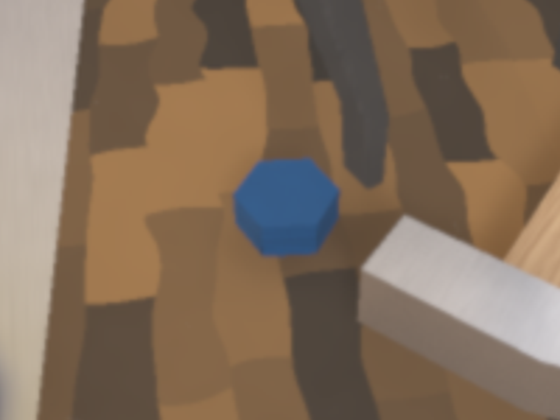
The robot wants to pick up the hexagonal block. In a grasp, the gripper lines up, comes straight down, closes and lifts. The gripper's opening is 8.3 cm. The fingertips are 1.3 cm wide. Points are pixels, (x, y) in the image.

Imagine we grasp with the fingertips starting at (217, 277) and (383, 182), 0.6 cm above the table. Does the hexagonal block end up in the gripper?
Yes.
